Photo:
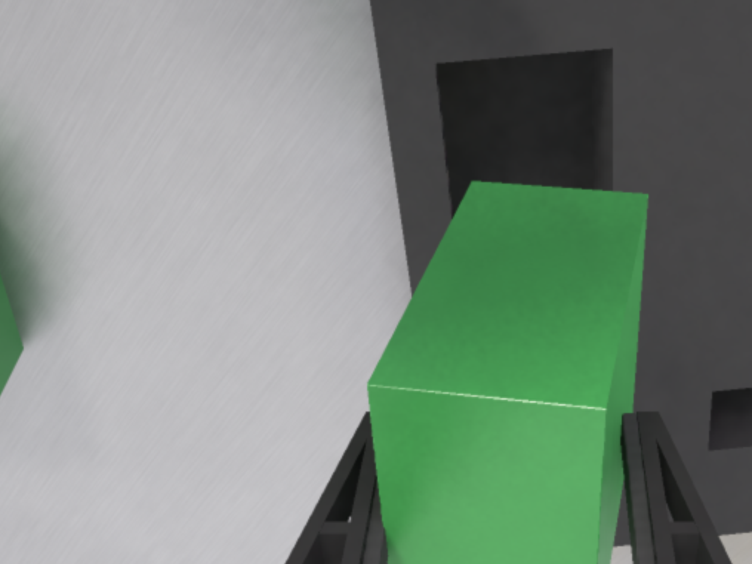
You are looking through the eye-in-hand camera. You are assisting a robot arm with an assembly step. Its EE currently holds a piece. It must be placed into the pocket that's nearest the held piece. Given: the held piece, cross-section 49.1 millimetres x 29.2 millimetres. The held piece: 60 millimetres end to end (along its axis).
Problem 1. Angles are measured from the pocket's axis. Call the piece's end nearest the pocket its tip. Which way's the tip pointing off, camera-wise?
Away from the camera.

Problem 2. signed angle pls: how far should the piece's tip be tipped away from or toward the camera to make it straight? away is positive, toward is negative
-4°

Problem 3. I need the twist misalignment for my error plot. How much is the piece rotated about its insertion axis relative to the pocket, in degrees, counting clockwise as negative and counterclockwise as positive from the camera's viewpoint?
-3°

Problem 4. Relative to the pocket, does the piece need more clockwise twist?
No.

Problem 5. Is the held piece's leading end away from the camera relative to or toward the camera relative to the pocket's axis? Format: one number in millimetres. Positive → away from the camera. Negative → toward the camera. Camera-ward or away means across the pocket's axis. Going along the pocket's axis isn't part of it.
4.6

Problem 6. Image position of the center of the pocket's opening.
(531, 186)

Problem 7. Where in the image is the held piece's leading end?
(557, 315)

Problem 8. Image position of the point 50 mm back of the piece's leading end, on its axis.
(503, 498)

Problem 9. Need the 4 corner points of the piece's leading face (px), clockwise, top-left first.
(472, 180), (648, 193), (631, 433), (480, 418)

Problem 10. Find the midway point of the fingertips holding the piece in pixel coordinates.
(512, 425)

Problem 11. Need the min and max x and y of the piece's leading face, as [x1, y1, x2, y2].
[472, 180, 648, 433]

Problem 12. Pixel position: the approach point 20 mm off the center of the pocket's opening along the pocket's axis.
(541, 232)

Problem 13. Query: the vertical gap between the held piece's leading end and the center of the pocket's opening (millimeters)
42.5 mm

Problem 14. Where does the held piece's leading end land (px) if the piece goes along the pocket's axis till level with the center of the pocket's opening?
(533, 206)
